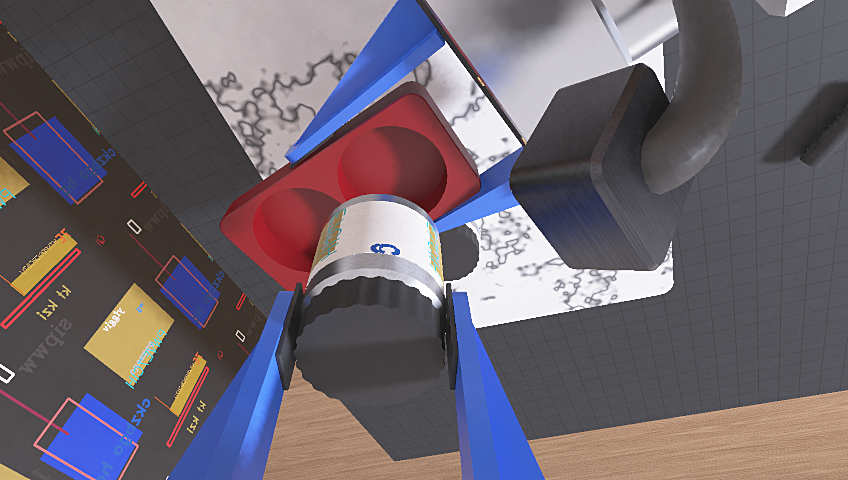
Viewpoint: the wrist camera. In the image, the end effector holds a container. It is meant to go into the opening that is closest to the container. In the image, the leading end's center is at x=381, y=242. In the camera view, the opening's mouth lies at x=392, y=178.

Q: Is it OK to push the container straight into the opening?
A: Yes. It's lined up and straight, so slide it straight in.
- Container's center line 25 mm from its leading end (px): x=377, y=283
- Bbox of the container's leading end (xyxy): [326, 195, 434, 283]
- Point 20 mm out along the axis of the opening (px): x=391, y=198
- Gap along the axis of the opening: 61 mm
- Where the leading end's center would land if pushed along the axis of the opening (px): x=387, y=172
